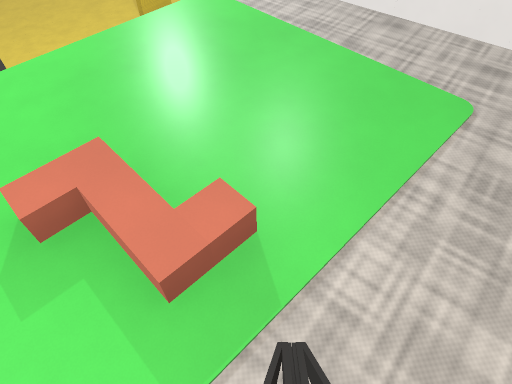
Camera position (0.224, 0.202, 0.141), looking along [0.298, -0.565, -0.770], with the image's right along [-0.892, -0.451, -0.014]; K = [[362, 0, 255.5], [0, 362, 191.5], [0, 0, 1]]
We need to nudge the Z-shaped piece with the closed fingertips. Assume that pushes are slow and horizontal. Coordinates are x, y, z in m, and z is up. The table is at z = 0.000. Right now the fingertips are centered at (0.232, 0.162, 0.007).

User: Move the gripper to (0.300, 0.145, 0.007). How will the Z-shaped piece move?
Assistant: It slides along with almost no turn.
